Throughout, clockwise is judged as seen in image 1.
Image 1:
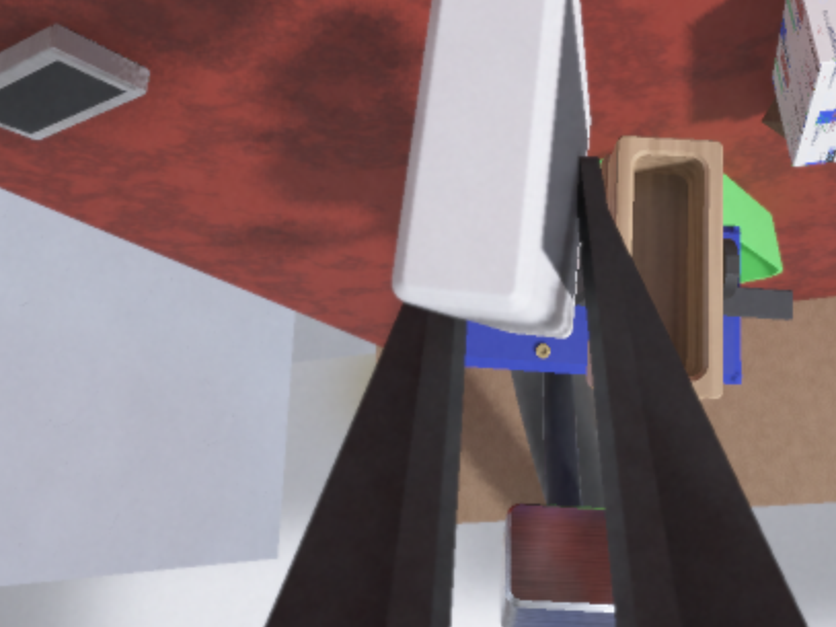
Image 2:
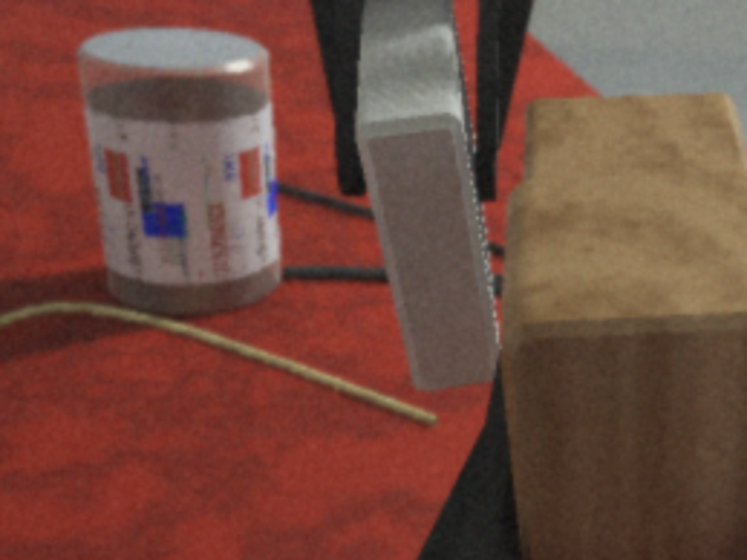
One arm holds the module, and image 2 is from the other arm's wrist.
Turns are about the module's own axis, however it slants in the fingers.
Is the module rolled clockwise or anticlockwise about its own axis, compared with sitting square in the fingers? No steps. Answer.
clockwise
